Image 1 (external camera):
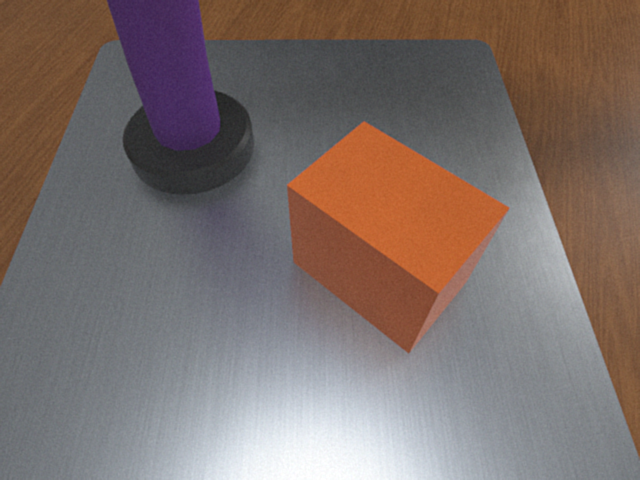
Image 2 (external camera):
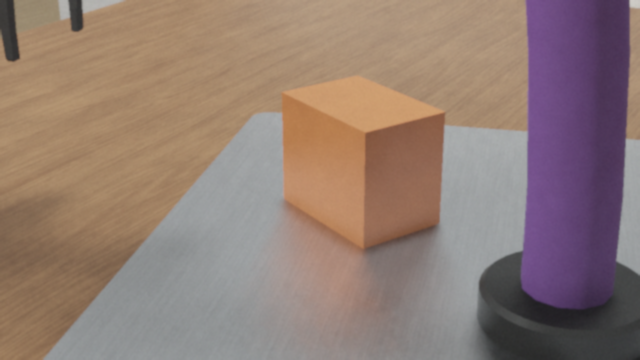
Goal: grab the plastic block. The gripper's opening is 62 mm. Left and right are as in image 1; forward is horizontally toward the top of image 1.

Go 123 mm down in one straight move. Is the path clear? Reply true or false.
false
